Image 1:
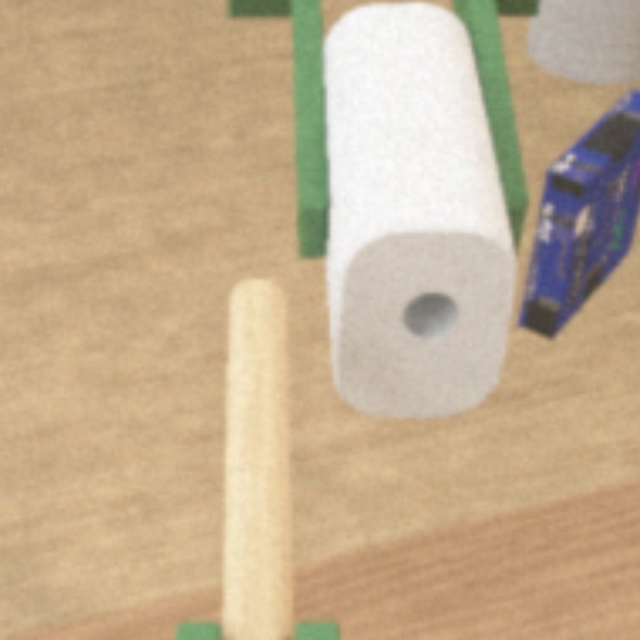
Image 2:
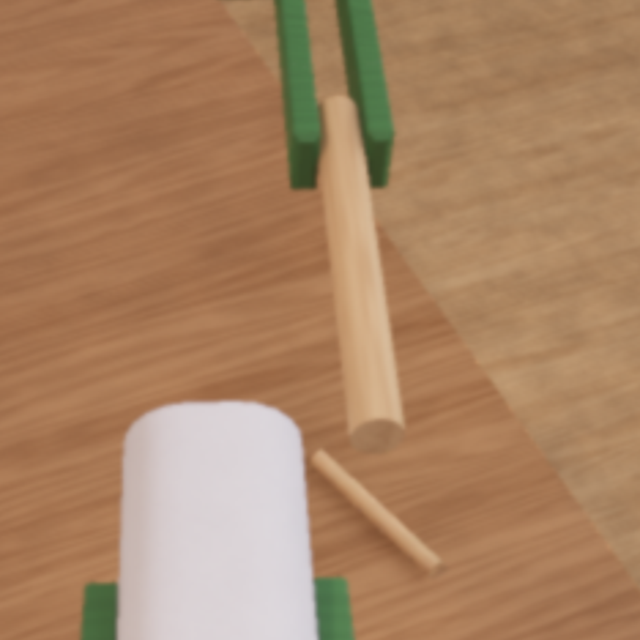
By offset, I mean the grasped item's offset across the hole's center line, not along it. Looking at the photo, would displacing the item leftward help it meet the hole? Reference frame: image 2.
Yes
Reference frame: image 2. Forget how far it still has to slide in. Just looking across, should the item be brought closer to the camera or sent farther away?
farther away
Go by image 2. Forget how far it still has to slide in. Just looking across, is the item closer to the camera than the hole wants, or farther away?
closer
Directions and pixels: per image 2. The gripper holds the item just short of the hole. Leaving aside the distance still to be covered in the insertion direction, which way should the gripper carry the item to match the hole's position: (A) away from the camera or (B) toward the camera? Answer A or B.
A
